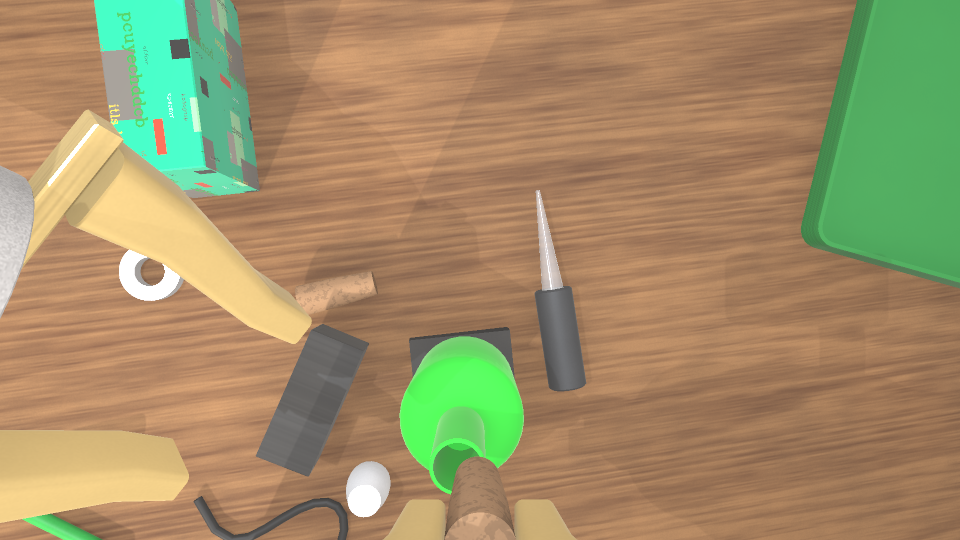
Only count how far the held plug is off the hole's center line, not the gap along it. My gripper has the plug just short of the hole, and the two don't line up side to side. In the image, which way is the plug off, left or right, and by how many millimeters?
Right, 6 mm
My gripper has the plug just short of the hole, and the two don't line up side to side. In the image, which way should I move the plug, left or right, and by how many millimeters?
Left, 6 mm
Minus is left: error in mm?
6 mm
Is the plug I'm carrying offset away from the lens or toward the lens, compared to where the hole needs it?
It's offset toward the lens.
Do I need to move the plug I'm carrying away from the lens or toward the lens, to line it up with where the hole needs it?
I need to move it away from the lens.
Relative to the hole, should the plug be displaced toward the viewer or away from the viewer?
Away from the viewer
